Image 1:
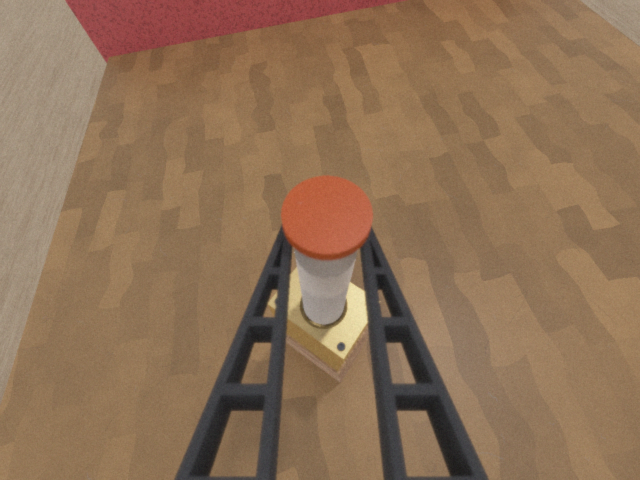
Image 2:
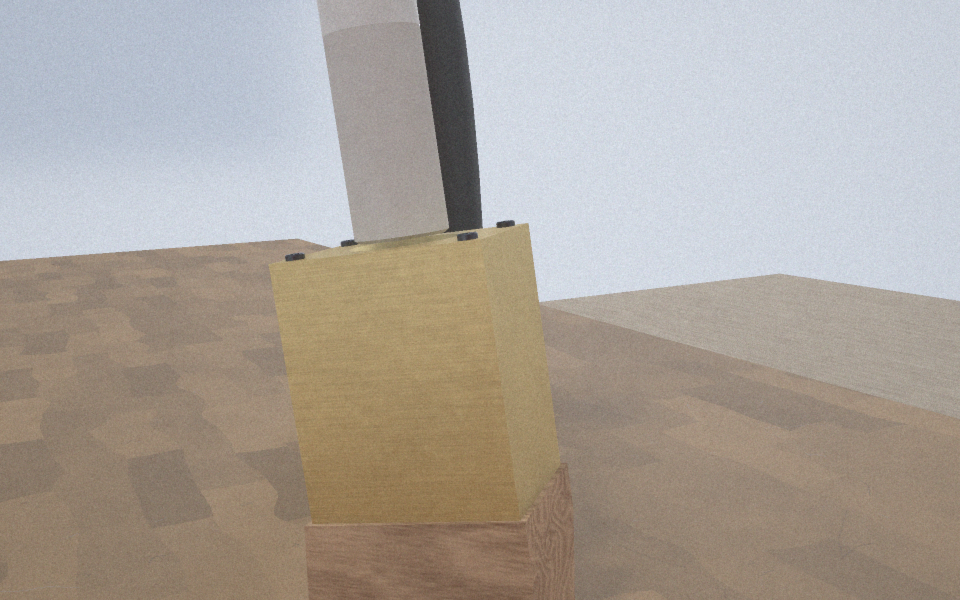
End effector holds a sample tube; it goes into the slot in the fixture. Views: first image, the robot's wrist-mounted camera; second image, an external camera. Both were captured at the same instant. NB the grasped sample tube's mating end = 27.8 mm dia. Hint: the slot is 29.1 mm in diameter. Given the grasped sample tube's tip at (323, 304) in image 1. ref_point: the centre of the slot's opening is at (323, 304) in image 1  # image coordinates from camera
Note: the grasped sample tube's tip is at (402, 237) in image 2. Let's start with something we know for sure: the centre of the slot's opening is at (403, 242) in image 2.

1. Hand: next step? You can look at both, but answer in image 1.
It's lined up and straight, so slide it straight in.
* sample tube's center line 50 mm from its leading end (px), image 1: (324, 278)
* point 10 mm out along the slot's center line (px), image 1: (323, 300)
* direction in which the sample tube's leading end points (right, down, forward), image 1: [0.00, 0.46, 0.89]
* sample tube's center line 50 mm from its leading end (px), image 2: (376, 64)
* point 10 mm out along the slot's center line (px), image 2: (398, 208)
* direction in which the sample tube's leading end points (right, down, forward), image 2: [0.14, 0.98, 0.12]
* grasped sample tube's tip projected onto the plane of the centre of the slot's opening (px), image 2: (403, 242)
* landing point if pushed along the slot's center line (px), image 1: (323, 304)

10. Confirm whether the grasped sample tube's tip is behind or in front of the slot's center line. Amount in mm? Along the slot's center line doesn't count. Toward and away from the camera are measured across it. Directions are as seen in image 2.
0.0 mm
